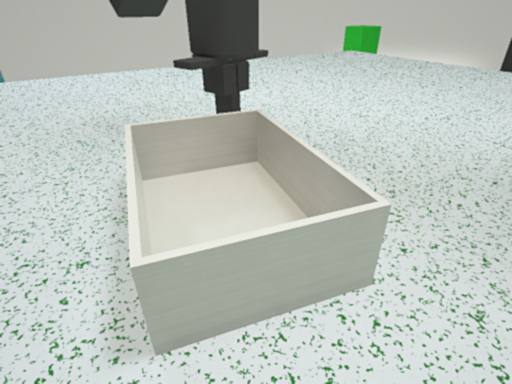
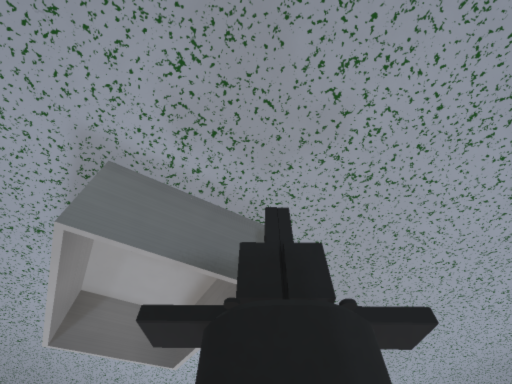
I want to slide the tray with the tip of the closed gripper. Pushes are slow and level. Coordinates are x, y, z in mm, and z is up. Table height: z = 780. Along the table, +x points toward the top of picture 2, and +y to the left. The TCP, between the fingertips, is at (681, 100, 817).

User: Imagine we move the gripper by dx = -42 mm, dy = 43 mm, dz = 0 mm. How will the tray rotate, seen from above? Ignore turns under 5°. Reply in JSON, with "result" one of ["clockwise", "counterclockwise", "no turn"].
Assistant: {"result": "no turn"}

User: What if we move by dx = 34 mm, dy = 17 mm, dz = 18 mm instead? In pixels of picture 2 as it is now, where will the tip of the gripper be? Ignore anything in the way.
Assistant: (238, 194)

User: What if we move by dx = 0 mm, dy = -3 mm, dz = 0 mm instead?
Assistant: (281, 223)

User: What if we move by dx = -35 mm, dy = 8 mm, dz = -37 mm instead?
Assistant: (259, 220)

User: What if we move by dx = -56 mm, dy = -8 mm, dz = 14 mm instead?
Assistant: (286, 304)

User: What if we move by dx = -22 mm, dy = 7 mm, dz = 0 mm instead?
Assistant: (261, 250)

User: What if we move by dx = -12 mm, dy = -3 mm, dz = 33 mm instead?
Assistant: (285, 294)
